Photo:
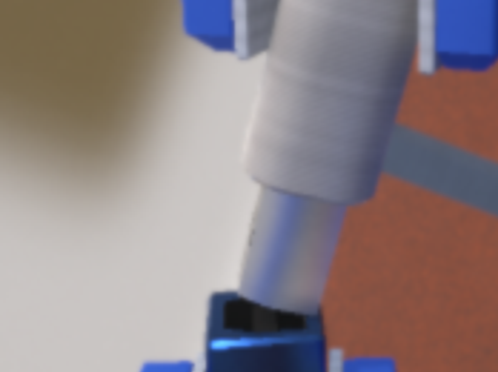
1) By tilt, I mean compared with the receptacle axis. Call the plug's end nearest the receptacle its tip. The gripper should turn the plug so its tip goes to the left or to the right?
So the tip goes to the right.
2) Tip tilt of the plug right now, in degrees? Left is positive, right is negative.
+15°
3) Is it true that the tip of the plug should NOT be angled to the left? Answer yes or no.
yes
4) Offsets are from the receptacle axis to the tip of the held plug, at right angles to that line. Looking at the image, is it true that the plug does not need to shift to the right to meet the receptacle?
Yes
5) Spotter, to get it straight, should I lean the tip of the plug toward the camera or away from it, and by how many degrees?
Toward the camera, 5°
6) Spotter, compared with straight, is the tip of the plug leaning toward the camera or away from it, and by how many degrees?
Away from the camera, 5°
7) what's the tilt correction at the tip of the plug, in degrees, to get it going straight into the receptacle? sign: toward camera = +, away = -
+5°
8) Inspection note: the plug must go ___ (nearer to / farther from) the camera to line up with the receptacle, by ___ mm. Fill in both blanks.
Nearer to, 1.7 mm
